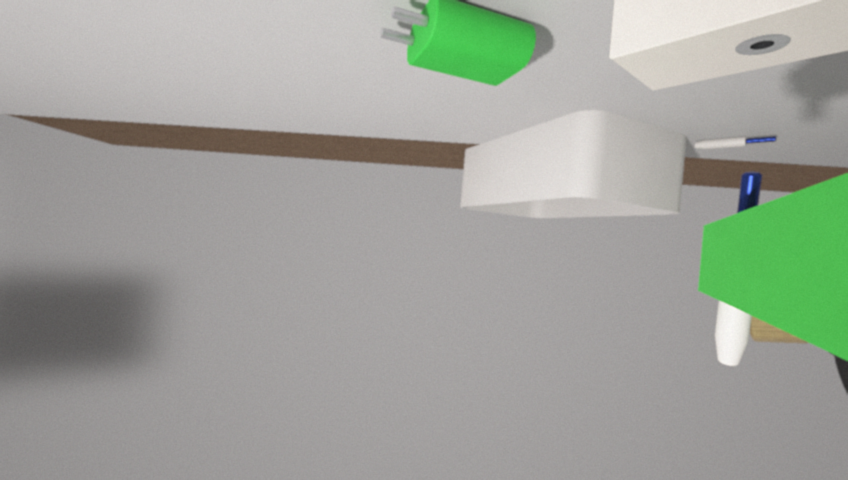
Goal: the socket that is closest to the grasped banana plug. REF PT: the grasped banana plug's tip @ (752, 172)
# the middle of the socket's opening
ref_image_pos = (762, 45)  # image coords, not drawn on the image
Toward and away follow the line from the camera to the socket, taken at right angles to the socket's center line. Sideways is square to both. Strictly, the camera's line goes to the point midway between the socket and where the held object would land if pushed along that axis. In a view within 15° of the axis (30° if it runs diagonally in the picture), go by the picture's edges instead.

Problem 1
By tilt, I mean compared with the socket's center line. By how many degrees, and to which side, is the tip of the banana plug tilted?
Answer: 2° to the right
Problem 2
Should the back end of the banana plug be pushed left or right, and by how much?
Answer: Right, 2°
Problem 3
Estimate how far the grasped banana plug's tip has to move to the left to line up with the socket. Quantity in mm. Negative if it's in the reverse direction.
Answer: 0.3
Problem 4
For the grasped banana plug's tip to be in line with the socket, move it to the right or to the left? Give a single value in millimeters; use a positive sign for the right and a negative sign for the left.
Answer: -0.3
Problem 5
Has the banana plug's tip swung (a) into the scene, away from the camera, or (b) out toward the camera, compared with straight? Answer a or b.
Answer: b
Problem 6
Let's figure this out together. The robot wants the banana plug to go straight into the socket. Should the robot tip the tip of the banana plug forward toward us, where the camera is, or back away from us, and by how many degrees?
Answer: Back away from us, 18 degrees.
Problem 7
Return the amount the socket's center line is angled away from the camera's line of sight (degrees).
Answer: 66°
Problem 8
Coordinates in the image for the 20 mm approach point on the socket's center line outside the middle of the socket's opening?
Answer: (754, 128)
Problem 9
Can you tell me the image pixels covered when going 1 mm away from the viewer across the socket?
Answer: 1.8
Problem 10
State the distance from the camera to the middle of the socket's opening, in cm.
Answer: 13.6 cm
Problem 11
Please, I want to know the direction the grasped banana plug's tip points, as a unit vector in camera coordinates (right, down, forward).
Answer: [-0.08, -0.96, -0.27]
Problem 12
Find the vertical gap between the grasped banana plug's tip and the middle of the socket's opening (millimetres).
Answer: 30.6 mm
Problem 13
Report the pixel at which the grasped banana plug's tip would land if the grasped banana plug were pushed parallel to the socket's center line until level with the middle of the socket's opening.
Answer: (763, 45)
